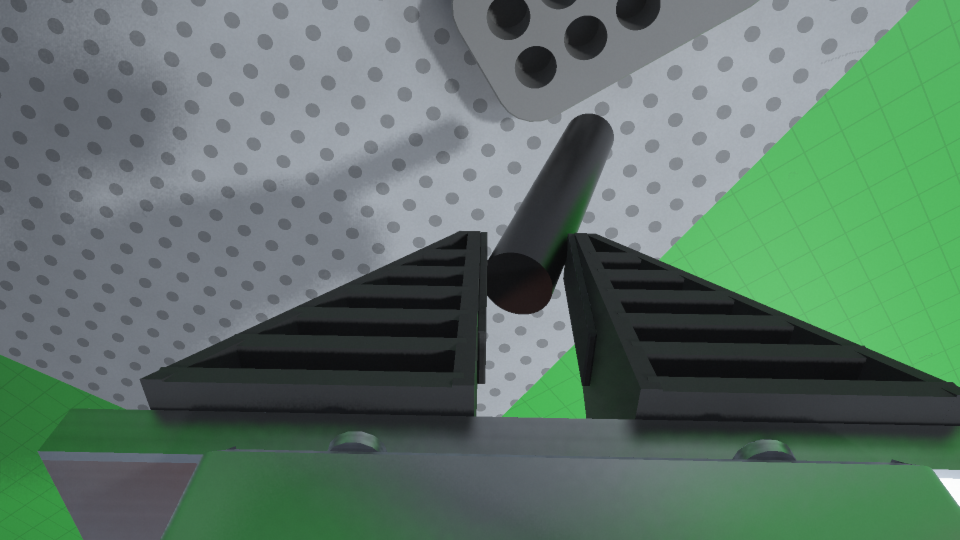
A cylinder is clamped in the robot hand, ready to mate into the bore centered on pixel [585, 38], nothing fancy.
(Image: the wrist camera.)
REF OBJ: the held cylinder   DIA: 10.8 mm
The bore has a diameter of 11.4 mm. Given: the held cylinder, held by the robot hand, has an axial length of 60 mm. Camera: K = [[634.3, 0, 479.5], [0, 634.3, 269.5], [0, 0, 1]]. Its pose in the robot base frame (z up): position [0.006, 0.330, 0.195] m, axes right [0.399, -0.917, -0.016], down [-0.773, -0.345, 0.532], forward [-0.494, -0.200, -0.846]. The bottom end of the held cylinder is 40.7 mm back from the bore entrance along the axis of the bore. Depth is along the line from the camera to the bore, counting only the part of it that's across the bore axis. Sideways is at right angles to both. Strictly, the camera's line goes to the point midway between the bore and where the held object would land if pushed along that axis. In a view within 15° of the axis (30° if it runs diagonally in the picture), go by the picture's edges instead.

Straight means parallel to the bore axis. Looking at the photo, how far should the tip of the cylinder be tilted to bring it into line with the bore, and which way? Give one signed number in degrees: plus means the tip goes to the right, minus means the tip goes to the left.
-16°
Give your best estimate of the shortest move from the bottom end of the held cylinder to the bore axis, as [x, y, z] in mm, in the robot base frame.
[12.5, 2.0, 0.0]
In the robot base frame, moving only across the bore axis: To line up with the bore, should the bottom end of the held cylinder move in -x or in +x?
+x
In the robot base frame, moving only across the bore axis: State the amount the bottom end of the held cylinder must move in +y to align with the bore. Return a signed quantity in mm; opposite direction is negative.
2.0
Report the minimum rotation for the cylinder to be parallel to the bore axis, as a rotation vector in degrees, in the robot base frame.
[15, 8, 0]
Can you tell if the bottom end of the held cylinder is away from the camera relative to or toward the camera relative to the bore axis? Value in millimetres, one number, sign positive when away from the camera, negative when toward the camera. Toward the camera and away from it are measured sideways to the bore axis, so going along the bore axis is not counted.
9.3
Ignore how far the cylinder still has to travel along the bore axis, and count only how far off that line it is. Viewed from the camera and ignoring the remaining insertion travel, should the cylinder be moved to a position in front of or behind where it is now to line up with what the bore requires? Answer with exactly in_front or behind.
in_front
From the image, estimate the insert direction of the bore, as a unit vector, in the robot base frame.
[0.00, 0.00, -1.00]
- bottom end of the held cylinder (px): (589, 137)
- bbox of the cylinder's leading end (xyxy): [565, 113, 614, 160]
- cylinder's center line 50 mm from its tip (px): (532, 251)
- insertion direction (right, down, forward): [0.02, -0.53, 0.85]
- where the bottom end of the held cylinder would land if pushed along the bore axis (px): (569, 84)
